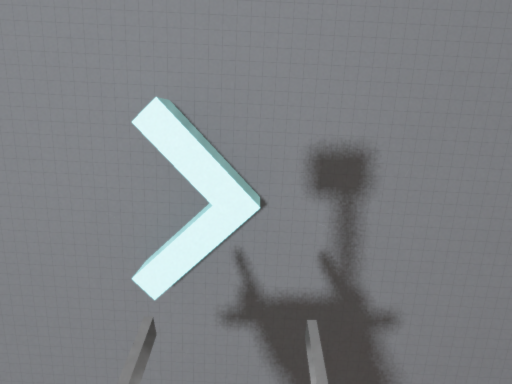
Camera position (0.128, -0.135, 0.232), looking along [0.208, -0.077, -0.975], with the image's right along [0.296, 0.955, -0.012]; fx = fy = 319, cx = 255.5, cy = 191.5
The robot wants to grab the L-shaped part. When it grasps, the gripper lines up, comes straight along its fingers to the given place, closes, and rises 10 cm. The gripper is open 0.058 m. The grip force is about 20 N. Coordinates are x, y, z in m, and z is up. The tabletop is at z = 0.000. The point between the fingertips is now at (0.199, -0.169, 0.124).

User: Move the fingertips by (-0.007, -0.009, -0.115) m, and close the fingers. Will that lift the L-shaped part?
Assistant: No

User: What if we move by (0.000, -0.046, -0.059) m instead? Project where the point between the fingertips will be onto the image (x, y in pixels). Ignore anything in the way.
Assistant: (164, 281)
